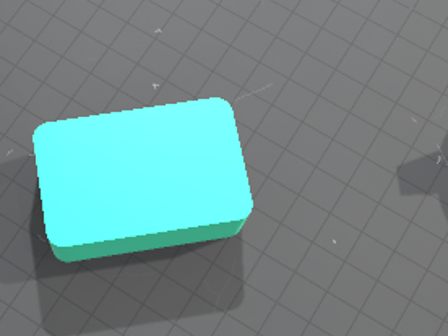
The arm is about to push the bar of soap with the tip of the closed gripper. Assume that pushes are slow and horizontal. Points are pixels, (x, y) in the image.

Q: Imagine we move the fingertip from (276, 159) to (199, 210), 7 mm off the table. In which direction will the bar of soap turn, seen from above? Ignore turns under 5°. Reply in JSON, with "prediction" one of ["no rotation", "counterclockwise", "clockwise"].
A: {"prediction": "clockwise"}

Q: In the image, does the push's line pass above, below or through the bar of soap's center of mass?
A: Below it
